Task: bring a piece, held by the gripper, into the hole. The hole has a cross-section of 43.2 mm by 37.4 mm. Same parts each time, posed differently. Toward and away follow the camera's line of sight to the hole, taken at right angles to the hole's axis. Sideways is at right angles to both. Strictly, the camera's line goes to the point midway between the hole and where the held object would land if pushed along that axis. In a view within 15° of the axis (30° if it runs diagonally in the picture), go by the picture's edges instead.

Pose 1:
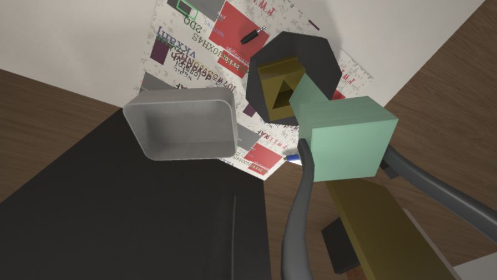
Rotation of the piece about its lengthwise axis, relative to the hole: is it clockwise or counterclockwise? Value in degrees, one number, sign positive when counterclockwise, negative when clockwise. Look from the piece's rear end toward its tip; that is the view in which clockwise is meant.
-7
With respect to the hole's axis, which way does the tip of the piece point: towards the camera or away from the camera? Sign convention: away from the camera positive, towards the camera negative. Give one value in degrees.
0

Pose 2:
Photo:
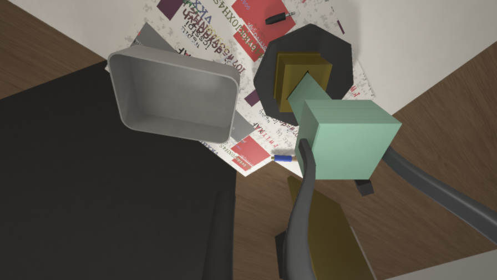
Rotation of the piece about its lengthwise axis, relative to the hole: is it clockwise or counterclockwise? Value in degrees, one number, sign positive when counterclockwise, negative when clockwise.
0
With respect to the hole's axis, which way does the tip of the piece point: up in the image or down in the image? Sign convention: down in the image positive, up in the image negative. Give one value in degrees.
0

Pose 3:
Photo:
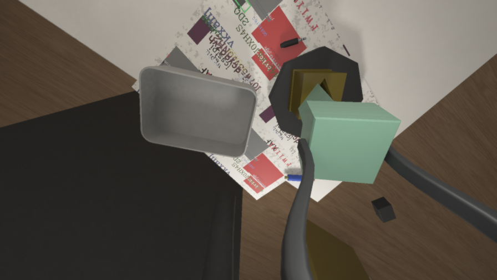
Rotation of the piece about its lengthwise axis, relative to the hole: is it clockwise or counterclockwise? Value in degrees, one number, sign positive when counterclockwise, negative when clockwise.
0
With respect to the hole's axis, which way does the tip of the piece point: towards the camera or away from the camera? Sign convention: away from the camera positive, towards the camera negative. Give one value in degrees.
5

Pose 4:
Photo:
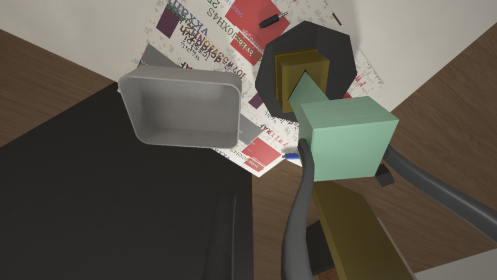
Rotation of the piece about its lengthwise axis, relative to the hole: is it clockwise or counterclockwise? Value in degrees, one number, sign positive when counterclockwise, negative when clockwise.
0
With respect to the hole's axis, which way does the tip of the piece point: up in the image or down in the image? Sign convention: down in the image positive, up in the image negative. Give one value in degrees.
0

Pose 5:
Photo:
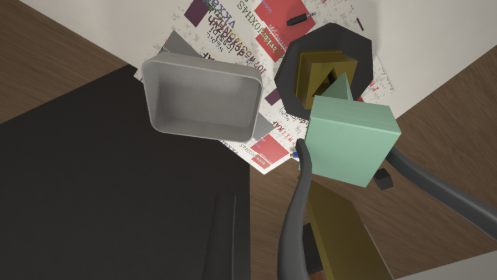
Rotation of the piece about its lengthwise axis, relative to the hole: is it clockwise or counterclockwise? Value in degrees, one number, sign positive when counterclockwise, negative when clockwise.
-3
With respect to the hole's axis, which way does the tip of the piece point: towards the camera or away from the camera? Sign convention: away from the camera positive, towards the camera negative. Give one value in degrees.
16

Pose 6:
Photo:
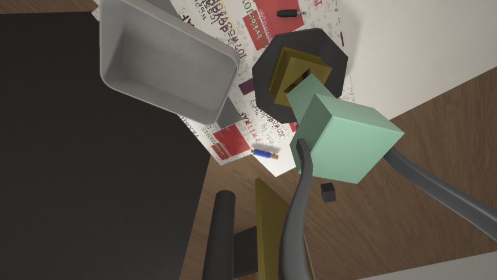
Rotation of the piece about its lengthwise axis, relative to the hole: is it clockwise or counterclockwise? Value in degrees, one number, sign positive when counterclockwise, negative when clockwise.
0
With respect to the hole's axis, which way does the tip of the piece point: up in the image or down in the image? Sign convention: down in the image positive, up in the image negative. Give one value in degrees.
0

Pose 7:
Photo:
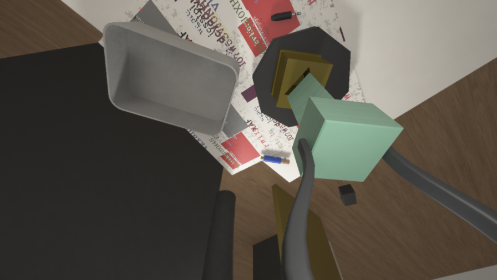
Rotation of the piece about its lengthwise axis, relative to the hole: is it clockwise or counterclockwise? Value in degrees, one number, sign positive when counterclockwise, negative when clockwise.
1
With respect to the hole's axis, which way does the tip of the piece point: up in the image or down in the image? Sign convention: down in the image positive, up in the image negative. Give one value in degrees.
-2

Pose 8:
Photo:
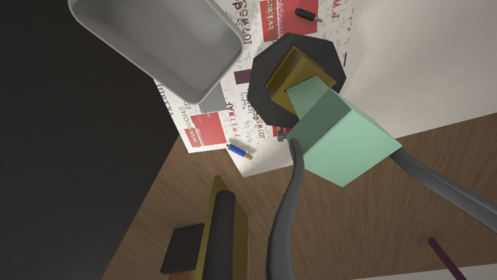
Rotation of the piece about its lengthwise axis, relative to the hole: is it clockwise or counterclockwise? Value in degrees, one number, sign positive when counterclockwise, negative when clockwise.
0
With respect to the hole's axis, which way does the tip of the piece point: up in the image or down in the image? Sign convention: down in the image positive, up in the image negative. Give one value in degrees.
0
